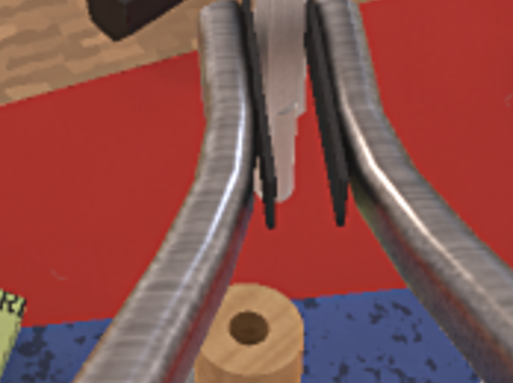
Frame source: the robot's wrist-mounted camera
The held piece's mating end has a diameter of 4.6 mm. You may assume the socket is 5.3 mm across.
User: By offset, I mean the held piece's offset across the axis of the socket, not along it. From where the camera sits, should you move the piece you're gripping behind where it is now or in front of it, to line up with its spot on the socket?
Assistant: In front
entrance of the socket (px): (248, 328)
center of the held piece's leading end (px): (273, 188)
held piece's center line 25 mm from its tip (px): (279, 35)
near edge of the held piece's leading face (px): (273, 203)
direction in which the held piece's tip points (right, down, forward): [0.04, 0.80, 0.60]
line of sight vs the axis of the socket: 37 degrees
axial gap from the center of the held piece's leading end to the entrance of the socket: 21.0 mm
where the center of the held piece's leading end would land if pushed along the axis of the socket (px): (269, 297)
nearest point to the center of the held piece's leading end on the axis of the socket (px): (251, 219)
